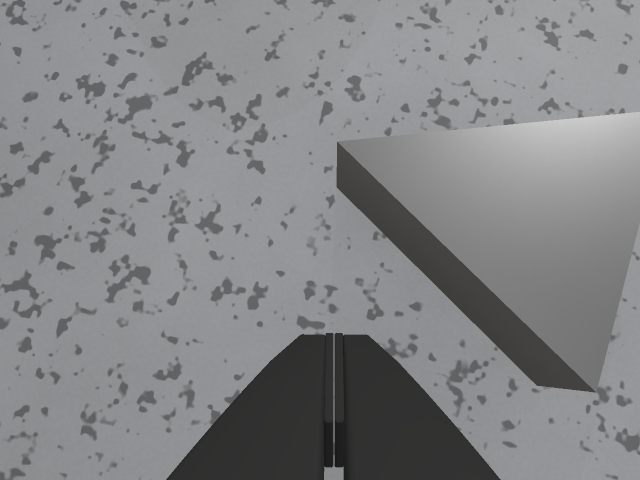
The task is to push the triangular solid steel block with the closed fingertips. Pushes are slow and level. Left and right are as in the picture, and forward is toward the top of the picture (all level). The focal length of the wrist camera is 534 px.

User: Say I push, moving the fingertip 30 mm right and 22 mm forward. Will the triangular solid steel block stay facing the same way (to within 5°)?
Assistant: Yes.
